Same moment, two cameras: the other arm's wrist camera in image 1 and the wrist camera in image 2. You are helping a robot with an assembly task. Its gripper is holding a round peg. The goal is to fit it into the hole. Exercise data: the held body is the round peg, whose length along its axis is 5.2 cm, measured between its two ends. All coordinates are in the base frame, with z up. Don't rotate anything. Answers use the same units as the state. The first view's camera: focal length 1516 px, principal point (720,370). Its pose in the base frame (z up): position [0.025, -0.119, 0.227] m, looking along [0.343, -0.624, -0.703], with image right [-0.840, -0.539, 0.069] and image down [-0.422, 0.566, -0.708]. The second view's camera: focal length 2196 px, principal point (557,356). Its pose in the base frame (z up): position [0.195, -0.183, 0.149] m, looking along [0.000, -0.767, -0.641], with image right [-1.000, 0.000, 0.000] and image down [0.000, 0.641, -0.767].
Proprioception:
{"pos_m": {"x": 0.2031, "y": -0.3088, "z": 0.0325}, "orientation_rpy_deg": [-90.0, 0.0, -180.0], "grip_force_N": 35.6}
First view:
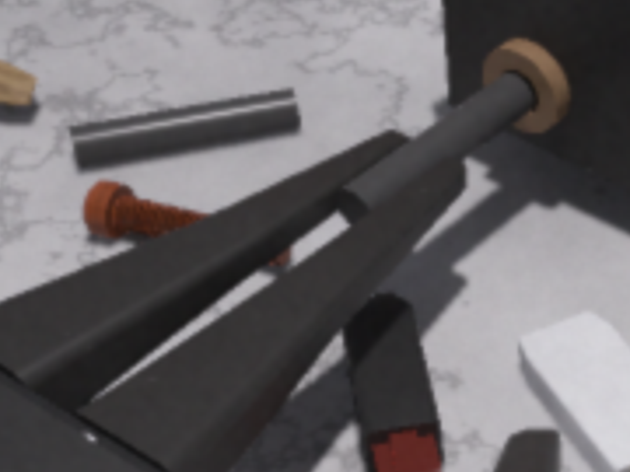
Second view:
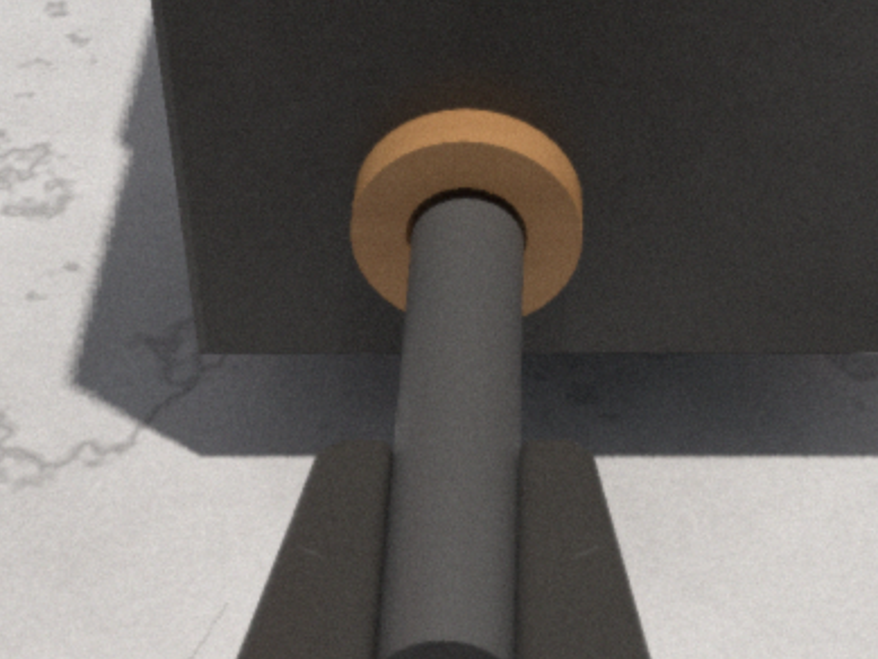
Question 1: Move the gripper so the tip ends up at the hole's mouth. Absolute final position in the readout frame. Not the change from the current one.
{"x": 0.2032, "y": -0.3102, "z": 0.0323}

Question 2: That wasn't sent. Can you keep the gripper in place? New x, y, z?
{"x": 0.2031, "y": -0.3088, "z": 0.0325}
